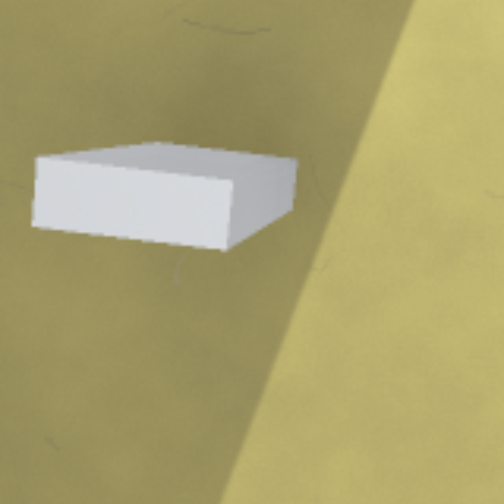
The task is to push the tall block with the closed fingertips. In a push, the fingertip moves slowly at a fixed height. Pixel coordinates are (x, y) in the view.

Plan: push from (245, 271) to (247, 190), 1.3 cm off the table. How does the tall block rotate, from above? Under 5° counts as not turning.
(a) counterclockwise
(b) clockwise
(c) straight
a
